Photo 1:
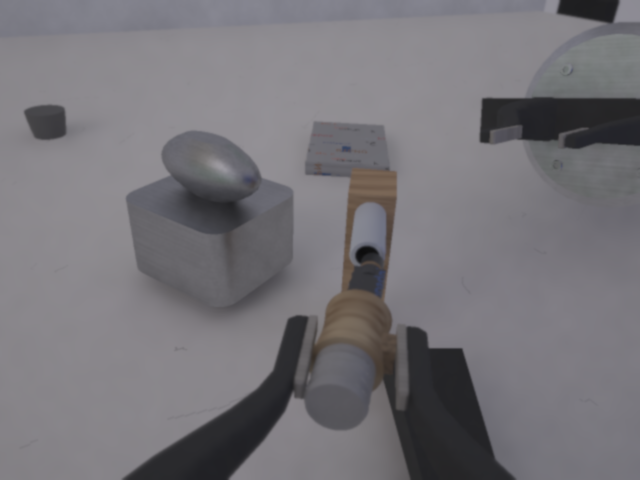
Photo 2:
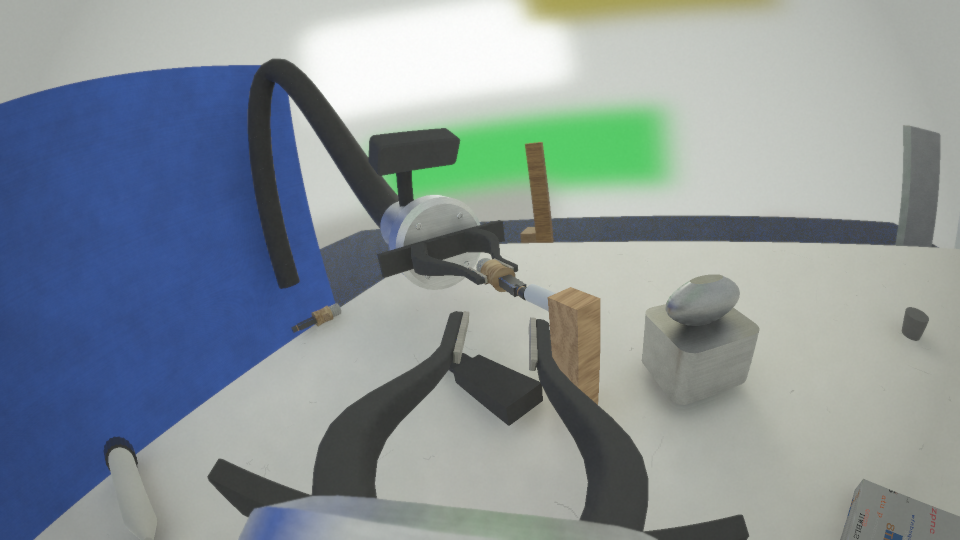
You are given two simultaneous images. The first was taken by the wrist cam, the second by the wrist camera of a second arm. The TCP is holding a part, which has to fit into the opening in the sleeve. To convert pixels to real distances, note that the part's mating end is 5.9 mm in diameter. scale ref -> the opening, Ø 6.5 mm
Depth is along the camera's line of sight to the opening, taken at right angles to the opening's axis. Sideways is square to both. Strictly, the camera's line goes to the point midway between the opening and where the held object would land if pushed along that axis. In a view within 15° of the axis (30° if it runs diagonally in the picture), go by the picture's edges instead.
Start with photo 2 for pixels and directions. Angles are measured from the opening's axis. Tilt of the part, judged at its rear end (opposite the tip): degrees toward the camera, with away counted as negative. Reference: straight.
-3°
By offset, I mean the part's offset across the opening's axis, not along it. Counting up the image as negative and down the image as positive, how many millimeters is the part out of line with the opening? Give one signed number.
+2.0 mm
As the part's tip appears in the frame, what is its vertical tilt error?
Tip tilted down
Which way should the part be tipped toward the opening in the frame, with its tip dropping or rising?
rising
